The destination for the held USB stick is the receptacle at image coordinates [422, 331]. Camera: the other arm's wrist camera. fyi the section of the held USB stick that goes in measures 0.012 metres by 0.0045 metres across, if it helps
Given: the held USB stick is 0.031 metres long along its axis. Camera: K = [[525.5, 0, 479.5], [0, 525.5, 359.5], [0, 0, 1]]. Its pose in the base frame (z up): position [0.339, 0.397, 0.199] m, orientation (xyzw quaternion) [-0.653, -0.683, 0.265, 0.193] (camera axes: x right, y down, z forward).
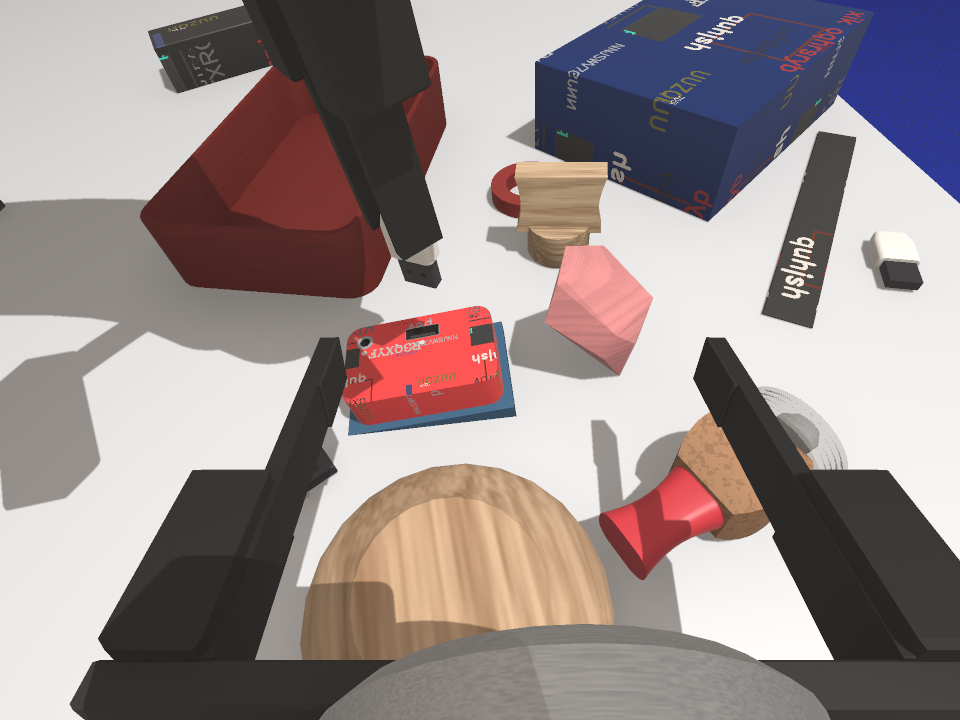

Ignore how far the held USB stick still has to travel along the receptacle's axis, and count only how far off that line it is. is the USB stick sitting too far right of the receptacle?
yes

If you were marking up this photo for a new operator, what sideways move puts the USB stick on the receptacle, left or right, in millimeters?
Left, 7.1 mm

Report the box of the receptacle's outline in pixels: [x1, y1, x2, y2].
[406, 323, 438, 340]

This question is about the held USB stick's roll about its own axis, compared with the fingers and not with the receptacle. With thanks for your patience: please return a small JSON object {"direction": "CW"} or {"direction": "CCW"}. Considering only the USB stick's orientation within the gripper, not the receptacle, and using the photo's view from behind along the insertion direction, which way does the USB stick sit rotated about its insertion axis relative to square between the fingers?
{"direction": "CCW"}

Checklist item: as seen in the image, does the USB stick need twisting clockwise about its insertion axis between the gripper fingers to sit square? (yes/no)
Yes

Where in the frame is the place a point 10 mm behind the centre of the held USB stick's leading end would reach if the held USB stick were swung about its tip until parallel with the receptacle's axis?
(415, 258)

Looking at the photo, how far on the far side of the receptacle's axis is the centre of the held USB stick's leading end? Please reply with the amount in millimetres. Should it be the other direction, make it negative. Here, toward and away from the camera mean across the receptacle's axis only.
-4.9

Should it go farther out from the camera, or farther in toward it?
Farther out from the camera, 4.9 mm.

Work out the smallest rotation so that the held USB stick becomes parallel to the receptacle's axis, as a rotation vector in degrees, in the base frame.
[4, -3, 0]

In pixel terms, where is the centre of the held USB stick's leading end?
(423, 280)

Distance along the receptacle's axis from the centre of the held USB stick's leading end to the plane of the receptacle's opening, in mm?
28.0 mm

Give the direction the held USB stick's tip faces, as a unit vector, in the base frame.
[-0.07, 0.04, -1.00]

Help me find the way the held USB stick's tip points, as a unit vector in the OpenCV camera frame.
[0.12, 0.56, 0.82]

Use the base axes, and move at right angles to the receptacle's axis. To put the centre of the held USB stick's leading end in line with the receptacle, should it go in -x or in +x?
-x

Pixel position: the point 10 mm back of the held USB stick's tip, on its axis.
(416, 259)

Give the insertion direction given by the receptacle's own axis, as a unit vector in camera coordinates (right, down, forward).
[0.18, 0.60, 0.78]

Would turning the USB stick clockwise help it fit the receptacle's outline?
No.

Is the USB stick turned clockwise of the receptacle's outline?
Yes.

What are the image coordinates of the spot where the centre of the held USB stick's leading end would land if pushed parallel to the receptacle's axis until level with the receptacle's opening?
(443, 333)

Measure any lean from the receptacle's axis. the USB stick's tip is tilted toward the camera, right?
no

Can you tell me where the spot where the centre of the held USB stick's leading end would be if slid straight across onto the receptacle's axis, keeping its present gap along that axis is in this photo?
(400, 279)

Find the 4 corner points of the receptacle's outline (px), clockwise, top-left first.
(406, 329), (438, 323), (438, 334), (406, 340)
